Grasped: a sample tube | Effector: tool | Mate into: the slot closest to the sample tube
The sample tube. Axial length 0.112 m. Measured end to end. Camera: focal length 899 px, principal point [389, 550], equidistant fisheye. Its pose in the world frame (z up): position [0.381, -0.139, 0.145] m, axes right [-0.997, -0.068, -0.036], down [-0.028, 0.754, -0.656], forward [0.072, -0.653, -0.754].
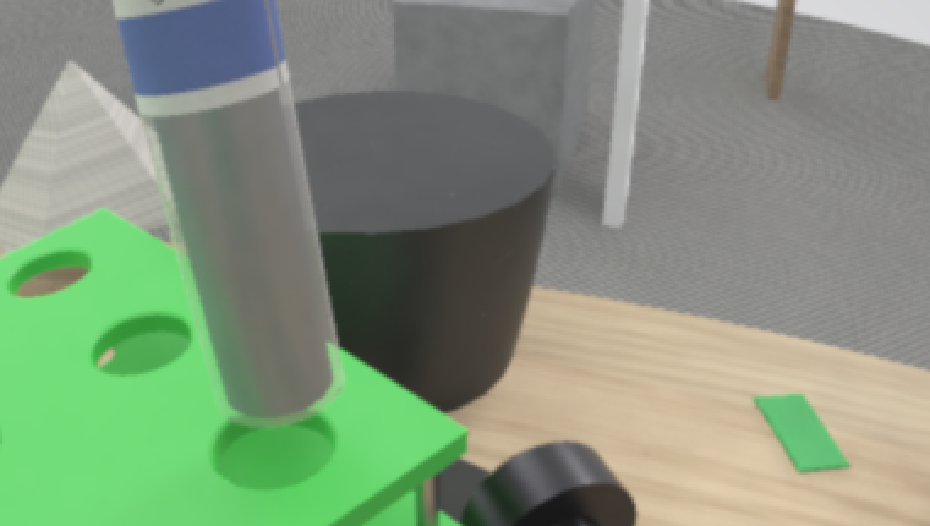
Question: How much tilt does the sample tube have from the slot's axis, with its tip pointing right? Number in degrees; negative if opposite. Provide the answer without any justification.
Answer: 4
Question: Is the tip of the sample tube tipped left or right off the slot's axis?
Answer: right
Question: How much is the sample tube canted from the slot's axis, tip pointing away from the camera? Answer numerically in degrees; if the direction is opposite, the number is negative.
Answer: -7
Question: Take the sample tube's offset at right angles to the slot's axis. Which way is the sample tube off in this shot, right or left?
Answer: It's off to the right.
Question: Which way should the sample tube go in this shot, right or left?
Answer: It should go left.
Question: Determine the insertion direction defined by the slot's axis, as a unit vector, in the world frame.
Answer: [0.00, 0.00, -1.00]
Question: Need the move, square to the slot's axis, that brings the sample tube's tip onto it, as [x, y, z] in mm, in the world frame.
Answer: [3.0, 0.1, 0.0]
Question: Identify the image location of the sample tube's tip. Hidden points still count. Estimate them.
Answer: [281, 394]
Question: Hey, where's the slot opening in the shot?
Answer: [273, 443]
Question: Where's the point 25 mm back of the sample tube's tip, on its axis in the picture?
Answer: [252, 268]
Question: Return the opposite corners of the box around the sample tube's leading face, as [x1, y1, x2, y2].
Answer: [225, 363, 338, 427]
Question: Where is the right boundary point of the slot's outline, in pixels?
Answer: [334, 433]
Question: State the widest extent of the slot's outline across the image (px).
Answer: 124
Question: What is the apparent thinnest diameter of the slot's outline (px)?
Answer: 82
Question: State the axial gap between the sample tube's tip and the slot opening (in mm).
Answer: 12
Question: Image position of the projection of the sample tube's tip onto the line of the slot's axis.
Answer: [264, 394]
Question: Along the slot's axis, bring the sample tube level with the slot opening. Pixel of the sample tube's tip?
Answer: [288, 443]
